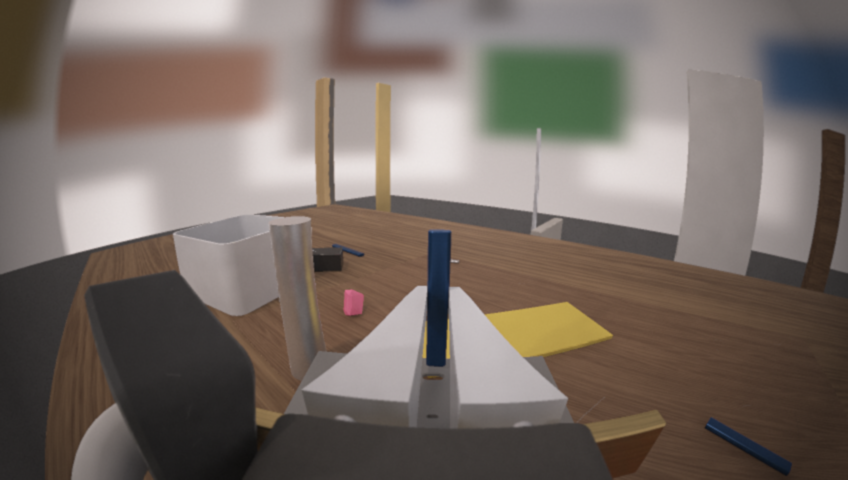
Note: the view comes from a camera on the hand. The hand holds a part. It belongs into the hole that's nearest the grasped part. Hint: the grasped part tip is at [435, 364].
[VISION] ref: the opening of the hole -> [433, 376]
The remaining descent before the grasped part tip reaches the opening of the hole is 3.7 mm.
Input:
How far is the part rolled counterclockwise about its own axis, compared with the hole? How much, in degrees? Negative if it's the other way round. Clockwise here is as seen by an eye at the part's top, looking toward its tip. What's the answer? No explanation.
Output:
-1
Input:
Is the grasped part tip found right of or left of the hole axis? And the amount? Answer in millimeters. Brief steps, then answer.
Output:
Tip at [435, 364], hole at [433, 376]
Gap along the axis ≈ 3.7 mm
Pushed straight in, it lands at [435, 370]
Its miss has a component of 2.3 px right
Scale that way ≈ 1.97 px/mm
Offset = 2.3 / 1.97 = 1.2 mm
So: 1.2 mm right
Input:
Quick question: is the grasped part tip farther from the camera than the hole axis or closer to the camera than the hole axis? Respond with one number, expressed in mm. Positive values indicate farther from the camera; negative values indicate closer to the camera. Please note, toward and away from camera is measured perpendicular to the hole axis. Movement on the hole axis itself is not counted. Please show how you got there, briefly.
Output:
Tip at [435, 364], hole at [433, 376]
Gap along the axis ≈ 3.7 mm
Pushed straight in, it lands at [435, 370]
Its miss has a component of 6.2 px farther from the camera
Scale that way ≈ 1.2 px/mm
Offset = 6.2 / 1.2 = 5.2 mm
So: 5.2
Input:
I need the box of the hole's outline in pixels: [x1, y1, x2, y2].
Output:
[422, 373, 443, 379]
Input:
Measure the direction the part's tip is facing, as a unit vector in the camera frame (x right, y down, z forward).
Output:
[-0.01, 0.97, 0.26]
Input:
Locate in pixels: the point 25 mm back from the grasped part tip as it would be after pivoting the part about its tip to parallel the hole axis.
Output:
[437, 322]
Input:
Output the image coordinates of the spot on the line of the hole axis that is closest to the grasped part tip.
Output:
[433, 370]
